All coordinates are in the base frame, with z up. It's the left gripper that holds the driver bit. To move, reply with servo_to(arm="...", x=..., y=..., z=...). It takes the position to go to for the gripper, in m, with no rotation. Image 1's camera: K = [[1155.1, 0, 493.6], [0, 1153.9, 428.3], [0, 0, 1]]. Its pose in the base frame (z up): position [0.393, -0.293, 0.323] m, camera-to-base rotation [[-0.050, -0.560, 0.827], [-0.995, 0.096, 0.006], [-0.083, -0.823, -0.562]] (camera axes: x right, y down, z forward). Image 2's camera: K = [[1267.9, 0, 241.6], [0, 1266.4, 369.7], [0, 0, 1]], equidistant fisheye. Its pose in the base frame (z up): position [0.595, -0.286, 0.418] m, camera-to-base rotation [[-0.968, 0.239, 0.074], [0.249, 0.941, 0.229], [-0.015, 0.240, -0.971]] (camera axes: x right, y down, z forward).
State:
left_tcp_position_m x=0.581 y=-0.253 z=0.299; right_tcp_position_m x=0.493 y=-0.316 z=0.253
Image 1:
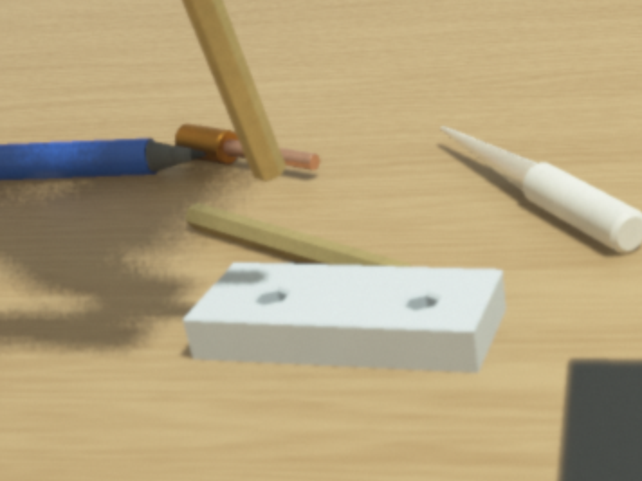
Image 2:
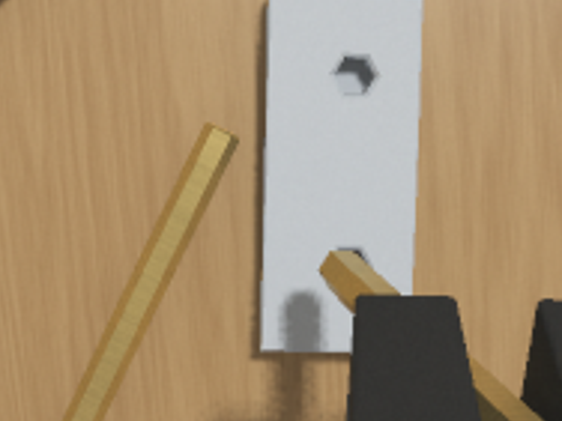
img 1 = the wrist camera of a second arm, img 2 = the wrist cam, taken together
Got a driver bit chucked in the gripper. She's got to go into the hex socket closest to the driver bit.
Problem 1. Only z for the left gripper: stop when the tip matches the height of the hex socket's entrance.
servo_to(arm="left", x=0.581, y=-0.253, z=0.276)

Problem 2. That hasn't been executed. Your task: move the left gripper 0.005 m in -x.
servo_to(arm="left", x=0.576, y=-0.253, z=0.299)
